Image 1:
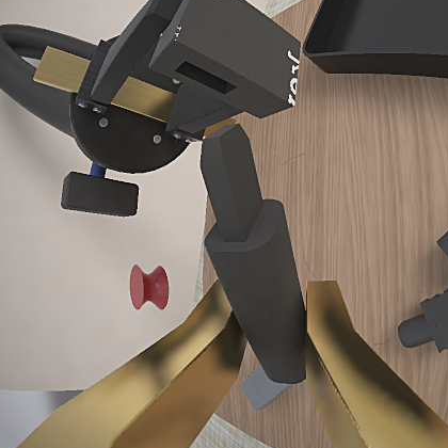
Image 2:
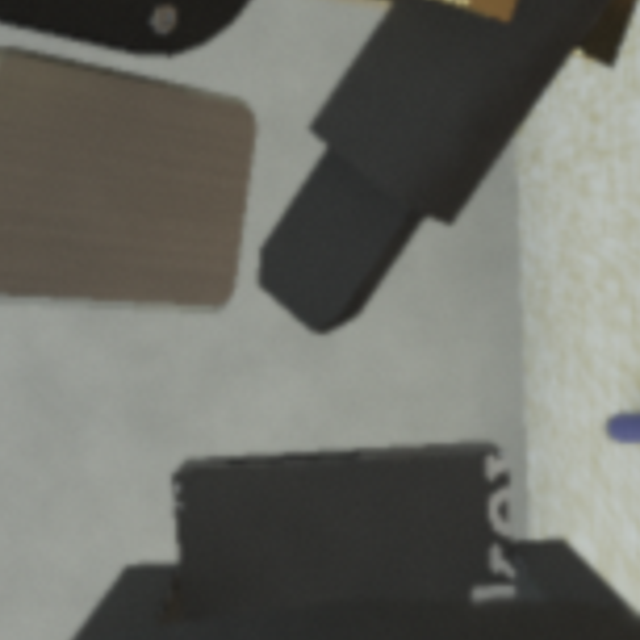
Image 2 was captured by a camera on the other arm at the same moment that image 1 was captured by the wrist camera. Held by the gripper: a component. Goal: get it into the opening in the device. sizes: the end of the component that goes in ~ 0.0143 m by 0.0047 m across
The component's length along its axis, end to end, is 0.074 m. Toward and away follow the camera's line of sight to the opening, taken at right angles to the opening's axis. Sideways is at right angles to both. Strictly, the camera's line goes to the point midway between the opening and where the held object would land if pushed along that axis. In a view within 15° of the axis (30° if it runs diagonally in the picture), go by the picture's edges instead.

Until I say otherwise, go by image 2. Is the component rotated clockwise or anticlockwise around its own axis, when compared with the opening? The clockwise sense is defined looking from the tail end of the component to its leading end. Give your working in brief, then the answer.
Across its leading end, its midline runs from (263, 286) to (318, 334)
Matched to the opening, that would run from (256, 287) to (325, 331)
So it's rolled about 31° clockwise
Answer: Clockwise
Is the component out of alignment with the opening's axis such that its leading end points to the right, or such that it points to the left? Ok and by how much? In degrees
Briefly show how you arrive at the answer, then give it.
Leading end at (290, 309)
30 mm back along its center line: (427, 107)
If it were straight, that would be at (281, 69)
The difference has a component of 141.1 px to the right
At about 8.18 px/mm, that's 141.1 / 8.18 = 17.2 mm
Its tail end leans asin(17.2 / 30) = 35° that way, so its leading end points to the left
Answer: Left, 35°
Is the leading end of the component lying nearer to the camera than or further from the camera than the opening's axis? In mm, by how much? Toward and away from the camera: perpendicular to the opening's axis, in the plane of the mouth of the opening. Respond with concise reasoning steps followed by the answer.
Image 2: leading end at (290, 309), opening at (293, 458)
Image 1: leading end at (222, 130), opening at (206, 78)
Let g be the gap along the axis, d the offset away from image 2's camera, and s the offset to the right in image 2
s ≈ 0.6 mm
In image 2 it looks 18.2 mm out along the axis: 0.99 g + 0.1 d = 18.2
In image 1 it looks 8.7 mm out along the axis: 0.85 g - 0.49 d + 0.2 s = 8.7
Solving: g = 17.1 mm, d = 12.2 mm
Answer: Further, 12.2 mm
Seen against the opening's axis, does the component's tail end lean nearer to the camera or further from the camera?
Nearer
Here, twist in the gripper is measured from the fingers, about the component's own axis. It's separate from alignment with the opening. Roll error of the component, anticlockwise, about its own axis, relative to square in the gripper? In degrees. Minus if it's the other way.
6
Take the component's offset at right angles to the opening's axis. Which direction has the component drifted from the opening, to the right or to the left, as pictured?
It has drifted to the right.
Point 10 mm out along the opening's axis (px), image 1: (197, 115)
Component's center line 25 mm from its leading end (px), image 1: (251, 241)
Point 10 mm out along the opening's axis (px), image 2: (288, 370)
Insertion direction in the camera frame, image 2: [0.05, 1.00, 0.06]
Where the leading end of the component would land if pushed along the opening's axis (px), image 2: (298, 447)
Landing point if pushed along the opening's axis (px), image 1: (237, 58)
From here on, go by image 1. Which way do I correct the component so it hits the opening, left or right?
left
